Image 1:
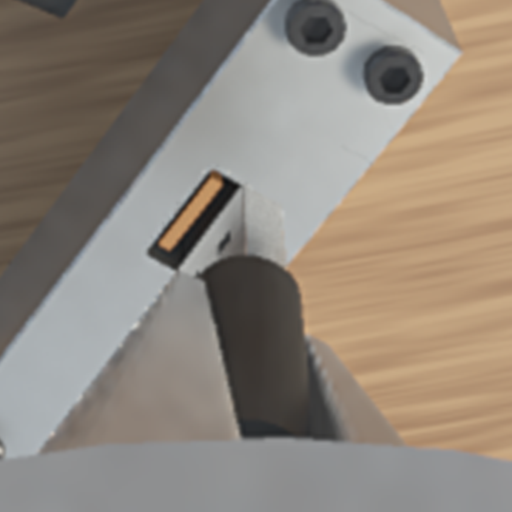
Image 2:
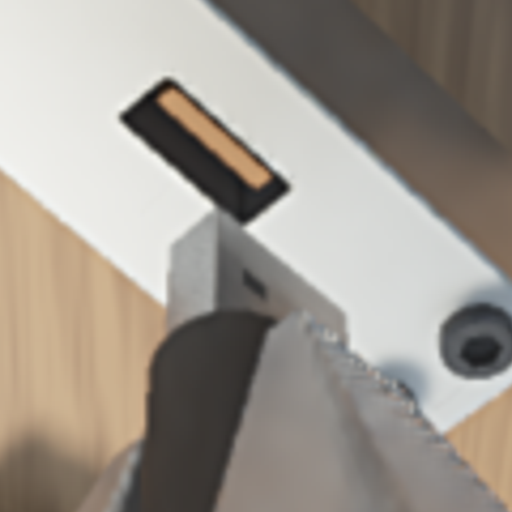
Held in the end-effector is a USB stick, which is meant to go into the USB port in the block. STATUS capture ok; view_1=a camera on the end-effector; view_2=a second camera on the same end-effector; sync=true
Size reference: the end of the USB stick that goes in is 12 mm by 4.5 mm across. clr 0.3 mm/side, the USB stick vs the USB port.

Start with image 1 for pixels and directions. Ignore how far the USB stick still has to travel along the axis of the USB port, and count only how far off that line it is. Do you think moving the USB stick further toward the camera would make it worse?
Yes

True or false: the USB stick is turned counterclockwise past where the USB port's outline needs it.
True

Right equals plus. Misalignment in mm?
3.0 mm

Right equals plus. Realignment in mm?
-3.0 mm

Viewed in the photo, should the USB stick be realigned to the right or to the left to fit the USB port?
Left

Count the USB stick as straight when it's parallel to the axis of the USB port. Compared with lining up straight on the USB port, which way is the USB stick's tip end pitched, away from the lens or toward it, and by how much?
Toward the lens, 2°

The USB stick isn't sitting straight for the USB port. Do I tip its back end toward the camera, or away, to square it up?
Toward
